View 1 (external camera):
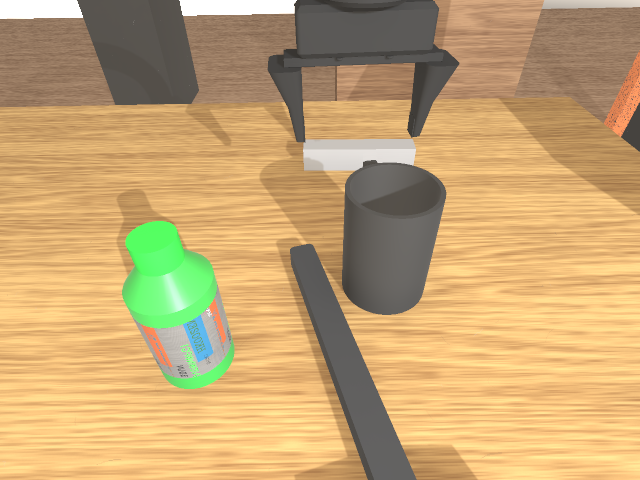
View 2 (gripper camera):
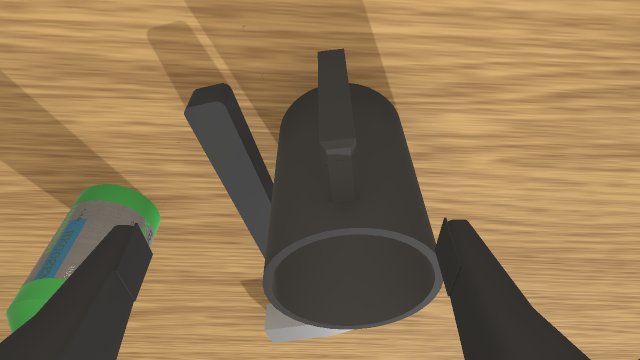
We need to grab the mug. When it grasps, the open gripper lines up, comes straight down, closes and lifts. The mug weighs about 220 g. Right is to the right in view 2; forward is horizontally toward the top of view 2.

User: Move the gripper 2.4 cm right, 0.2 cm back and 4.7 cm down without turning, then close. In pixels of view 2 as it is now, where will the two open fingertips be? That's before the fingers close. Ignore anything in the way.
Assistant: [249, 143] and [471, 139]

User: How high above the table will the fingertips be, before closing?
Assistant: 7.1 cm

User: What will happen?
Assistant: It's held firmly, and lifts cleanly.

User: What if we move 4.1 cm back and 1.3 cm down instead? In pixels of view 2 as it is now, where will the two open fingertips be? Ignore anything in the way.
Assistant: [188, 279] and [409, 276]

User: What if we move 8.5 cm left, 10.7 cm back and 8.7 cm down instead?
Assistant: [105, 240] and [238, 237]

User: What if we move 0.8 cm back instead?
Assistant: [153, 254] and [433, 250]

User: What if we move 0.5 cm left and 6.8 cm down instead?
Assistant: [186, 110] and [389, 107]
